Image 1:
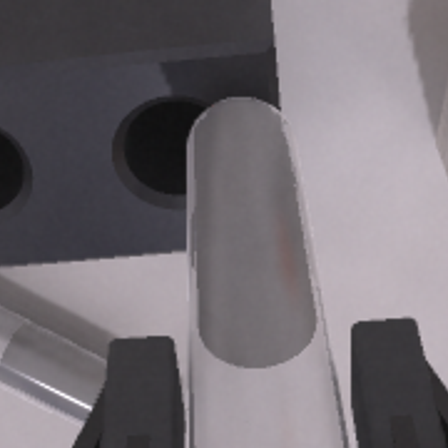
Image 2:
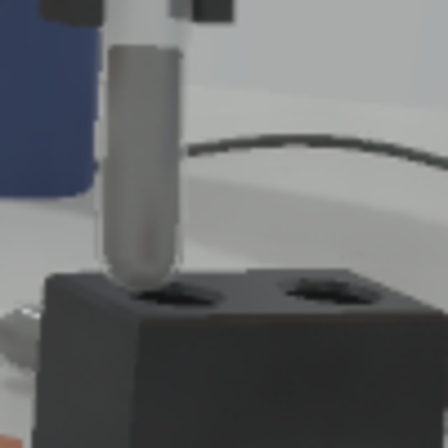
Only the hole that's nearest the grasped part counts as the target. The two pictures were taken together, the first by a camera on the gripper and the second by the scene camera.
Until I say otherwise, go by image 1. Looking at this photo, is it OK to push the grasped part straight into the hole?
Not yet. Swing the grasped part's rear end 2° left and 3° toward the camera, pivoting on its tip. Move the grasped part 9 mm left and 6 mm away from the camera. Then push it straight in.
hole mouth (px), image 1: [176, 154]
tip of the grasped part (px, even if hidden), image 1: [239, 125]
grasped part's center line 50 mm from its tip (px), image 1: [262, 378]
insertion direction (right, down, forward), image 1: [-0.04, -0.55, 0.83]
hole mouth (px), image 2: [173, 293]
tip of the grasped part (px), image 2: [138, 290]
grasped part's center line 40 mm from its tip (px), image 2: [144, 60]
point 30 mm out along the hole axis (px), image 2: [186, 125]
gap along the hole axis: 2 mm
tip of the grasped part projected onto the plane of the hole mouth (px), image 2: [137, 301]
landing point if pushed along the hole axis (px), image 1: [239, 118]
